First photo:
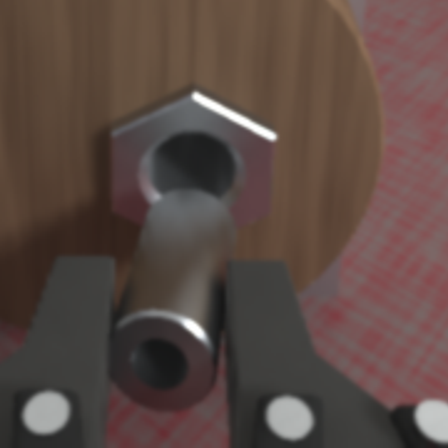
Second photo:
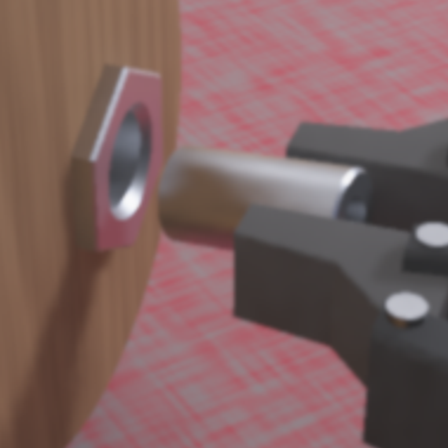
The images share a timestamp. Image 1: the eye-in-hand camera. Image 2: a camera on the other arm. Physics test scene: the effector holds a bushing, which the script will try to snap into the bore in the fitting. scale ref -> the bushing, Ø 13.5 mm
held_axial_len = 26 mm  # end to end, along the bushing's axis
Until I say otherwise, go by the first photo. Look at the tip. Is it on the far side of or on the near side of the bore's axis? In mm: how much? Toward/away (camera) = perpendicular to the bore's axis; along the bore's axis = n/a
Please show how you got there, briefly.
The first photo: tip at [190, 231], bore at [192, 176]
The second photo: tip at [182, 193], bore at [131, 161]
Let g be the gap along the axis, d the offset away from the first photo's camera, and s the offset to the right in the first photo
s ≈ -0.3 mm
In the first photo it looks 7.5 mm out along the axis: 0.63 g + 0.78 d = 7.5
In the second photo it looks 7.8 mm out along the axis: 0.94 g + 0.19 d + 0.27 s = 7.8
Solving: g = 7.7 mm, d = 3.4 mm
So: Far side, 3.4 mm
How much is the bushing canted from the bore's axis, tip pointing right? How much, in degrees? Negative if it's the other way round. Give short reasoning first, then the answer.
Tip at [190, 231]
20 mm back along its center line: [168, 328]
If it were straight, that would be at [191, 348]
The difference has a component of 23.5 px left
At about 8.07 px/mm, that's 23.5 / 8.07 = 2.9 mm
Its back end leans asin(2.9 / 20) = 8° that way, so its tip points right
So: 8
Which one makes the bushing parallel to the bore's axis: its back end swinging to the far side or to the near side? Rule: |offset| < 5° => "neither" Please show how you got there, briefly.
Tip at [190, 231]
20 mm back along its center line: [168, 328]
If it were straight, that would be at [191, 348]
The difference has a component of 17.3 px to the near side
At about 6.26 px/mm, that's 17.3 / 6.26 = 2.8 mm
Its back end leans asin(2.8 / 20) = 8° that way, so its tip points to the far side
So: Far side
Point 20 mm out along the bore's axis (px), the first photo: [193, 278]
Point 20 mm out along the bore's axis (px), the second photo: [268, 186]
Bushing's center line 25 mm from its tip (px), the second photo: [348, 219]
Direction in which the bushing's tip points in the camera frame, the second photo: [-0.87, -0.18, 0.47]
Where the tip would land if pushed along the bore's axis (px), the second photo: [131, 183]
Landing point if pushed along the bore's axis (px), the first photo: [190, 195]
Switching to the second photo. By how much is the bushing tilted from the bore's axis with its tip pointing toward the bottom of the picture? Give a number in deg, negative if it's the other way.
2
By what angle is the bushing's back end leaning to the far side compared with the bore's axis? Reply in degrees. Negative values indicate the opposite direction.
-11
